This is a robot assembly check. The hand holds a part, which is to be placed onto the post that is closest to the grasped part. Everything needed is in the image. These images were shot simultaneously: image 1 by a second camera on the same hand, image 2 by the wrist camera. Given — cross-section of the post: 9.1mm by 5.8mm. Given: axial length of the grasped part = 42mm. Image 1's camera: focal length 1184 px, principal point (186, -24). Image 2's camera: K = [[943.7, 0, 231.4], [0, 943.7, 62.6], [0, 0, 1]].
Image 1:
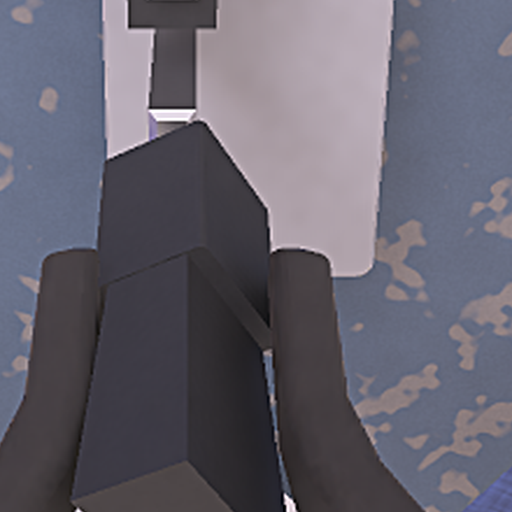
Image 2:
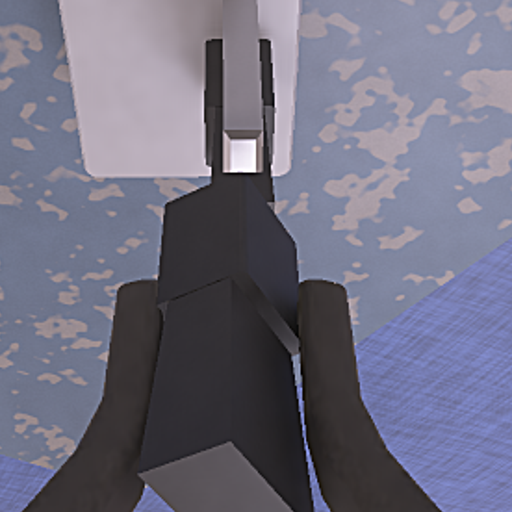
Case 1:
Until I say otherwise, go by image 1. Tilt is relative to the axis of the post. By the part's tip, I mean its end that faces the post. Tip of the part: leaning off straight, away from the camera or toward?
Toward
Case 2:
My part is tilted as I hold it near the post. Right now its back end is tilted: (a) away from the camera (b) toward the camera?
a
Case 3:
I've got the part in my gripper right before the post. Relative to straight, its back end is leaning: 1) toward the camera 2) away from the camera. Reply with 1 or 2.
2
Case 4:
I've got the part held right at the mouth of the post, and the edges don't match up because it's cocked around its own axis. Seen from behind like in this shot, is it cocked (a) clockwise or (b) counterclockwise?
b
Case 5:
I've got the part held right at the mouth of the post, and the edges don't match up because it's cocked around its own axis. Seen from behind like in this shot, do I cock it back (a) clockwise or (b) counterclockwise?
a
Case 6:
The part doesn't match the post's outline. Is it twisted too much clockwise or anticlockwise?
anticlockwise
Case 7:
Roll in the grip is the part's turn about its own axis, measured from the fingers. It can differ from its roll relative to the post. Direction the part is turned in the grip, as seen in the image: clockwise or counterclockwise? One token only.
counterclockwise
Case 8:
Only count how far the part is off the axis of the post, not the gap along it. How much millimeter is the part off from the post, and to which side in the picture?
2 mm to the right
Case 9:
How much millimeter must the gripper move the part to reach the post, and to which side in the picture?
2 mm to the left
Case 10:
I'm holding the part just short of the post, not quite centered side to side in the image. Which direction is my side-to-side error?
Rightward.
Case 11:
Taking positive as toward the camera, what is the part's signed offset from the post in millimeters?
+2 mm
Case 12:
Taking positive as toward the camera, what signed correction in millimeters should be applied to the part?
-2 mm
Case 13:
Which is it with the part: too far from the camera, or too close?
Too close to the camera, 2 mm.
